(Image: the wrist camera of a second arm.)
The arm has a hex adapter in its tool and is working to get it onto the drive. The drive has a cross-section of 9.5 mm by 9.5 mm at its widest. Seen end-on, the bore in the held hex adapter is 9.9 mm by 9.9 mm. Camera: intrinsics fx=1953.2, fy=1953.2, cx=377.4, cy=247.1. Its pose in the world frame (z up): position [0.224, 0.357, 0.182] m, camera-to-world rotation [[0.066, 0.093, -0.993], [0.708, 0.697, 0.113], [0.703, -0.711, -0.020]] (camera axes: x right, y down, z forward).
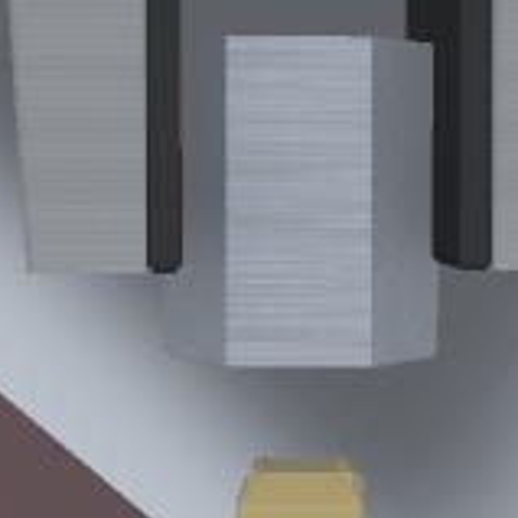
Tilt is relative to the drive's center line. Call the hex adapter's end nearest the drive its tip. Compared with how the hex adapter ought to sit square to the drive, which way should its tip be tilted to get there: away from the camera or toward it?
Away from the camera

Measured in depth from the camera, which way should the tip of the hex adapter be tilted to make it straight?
Away from the camera

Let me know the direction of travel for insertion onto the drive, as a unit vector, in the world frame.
[0.00, 0.70, -0.71]

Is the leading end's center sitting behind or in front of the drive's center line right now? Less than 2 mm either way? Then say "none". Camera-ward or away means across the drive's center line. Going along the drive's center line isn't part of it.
none

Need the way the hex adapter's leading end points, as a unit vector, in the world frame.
[0.05, 0.70, -0.71]

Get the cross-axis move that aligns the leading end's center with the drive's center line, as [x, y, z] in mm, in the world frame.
[0.0, 0.0, 0.0]

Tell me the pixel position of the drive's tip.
(301, 464)

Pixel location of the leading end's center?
(301, 356)

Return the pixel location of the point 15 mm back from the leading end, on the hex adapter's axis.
(301, 159)

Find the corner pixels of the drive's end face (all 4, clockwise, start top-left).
(254, 454), (352, 454), (351, 475), (247, 475)

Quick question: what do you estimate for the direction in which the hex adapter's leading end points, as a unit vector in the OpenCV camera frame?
[0.00, 1.00, 0.05]

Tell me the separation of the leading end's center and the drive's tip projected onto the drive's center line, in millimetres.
8.4

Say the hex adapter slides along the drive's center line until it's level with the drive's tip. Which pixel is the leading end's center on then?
(301, 464)
